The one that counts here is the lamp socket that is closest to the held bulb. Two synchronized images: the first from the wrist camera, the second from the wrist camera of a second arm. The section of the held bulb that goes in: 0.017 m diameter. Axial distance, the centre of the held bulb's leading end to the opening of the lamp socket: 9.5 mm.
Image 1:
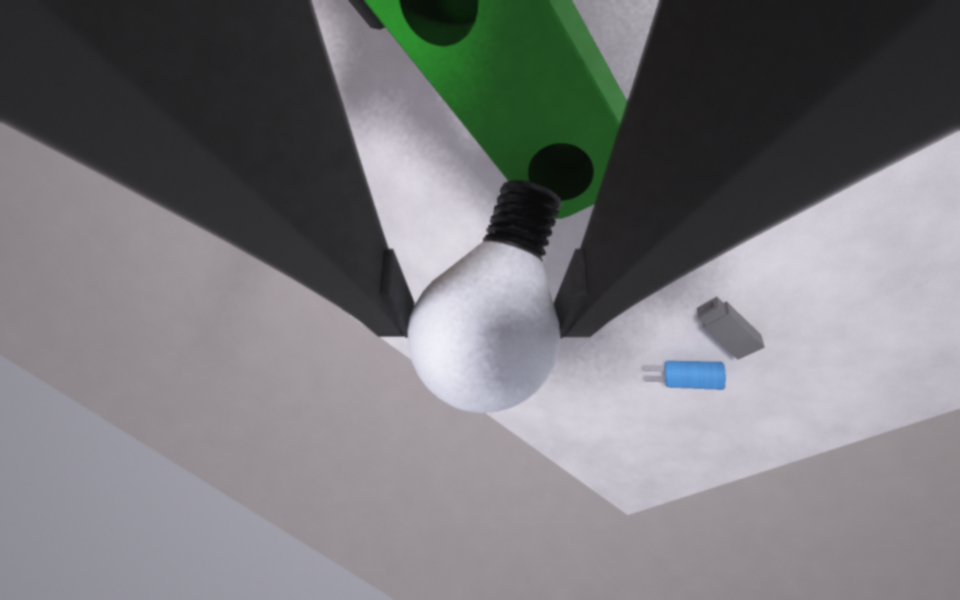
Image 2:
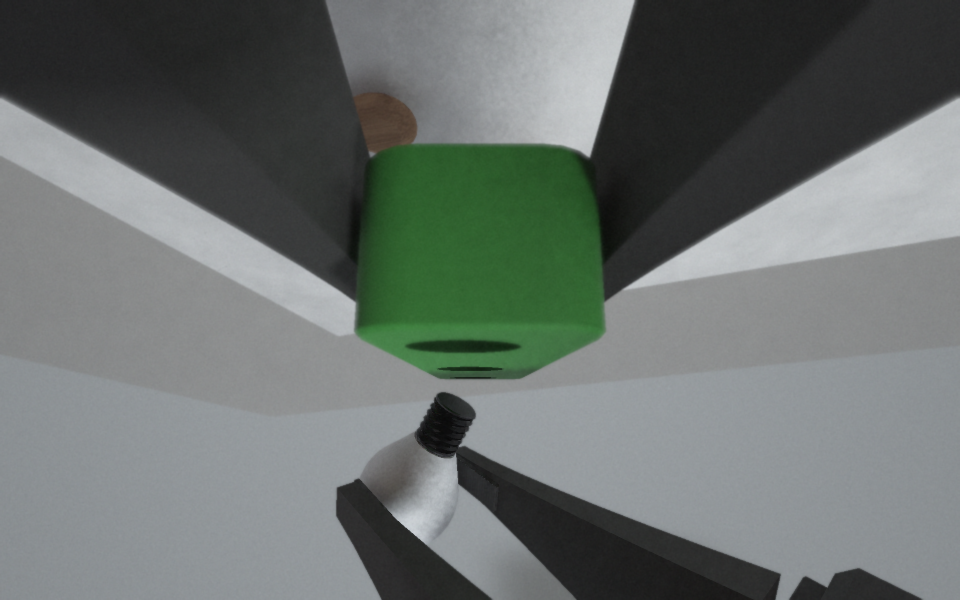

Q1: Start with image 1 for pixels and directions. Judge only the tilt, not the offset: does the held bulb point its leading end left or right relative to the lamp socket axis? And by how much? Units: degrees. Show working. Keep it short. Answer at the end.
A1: Leading end at (531, 194)
50 mm back along its center line: (469, 378)
If it were straight, that would be at (501, 348)
The difference has a component of 34.9 px left
At about 4.59 px/mm, that's 34.9 / 4.59 = 7.6 mm
Its rear end leans asin(7.6 / 50) = 9° that way, so its leading end points right
Answer: 9 deg right
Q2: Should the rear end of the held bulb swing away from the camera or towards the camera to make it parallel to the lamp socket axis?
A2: towards
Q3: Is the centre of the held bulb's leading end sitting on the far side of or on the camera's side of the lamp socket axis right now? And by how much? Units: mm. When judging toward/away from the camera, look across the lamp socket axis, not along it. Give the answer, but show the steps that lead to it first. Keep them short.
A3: Image 1: leading end at (531, 194), lamp socket at (560, 173)
Image 2: leading end at (456, 404), lamp socket at (473, 378)
Let g be the gap along the axis, d the offset away from image 1's camera, and s the offset to the right in image 1
s ≈ -6.5 mm
In image 1 it looks 5.9 mm out along the axis: 0.52 g + 0.85 d + 0.04 s = 5.9
In image 2 it looks 9.3 mm out along the axis: 1.0 g + 0.04 d + 0.03 s = 9.3
Solving: g = 9.4 mm, d = 1.5 mm
Answer: 1.5 mm to the far side
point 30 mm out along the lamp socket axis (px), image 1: (550, 245)
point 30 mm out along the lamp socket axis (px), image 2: (472, 462)
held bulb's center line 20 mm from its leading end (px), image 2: (431, 450)
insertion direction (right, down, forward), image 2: [0.00, -0.98, 0.22]
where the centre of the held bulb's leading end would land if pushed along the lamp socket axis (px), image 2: (457, 377)
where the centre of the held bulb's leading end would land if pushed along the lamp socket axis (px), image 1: (535, 174)
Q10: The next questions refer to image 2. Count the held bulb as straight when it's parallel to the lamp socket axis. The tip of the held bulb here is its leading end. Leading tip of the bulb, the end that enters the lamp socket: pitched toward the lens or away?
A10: Toward the lens
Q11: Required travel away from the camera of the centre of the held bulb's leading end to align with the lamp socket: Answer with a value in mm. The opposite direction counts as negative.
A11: 3.0
